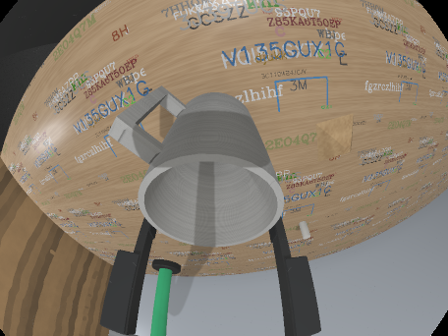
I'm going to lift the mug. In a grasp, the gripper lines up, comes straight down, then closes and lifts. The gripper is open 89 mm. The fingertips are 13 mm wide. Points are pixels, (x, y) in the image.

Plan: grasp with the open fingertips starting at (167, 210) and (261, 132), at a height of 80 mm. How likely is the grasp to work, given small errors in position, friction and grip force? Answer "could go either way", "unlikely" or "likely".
likely
